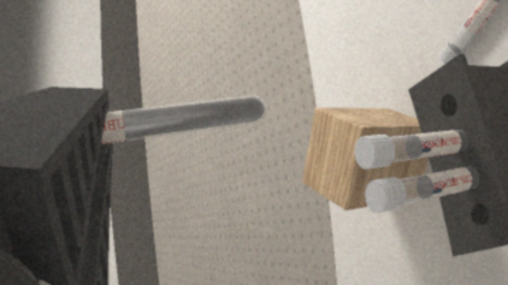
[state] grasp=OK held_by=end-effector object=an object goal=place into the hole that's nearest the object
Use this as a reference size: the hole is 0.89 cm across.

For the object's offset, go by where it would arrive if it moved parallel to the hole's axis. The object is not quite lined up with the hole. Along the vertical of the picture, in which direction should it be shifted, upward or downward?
Downward
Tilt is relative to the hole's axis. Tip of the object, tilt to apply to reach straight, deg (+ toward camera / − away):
-3°
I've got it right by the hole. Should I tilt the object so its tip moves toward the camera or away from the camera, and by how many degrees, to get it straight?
Tip away from the camera, 3°
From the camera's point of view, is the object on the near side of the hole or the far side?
The far side.
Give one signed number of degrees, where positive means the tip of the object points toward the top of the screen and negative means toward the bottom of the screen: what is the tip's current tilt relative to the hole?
4
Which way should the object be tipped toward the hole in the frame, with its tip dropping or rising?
dropping
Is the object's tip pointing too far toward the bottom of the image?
No
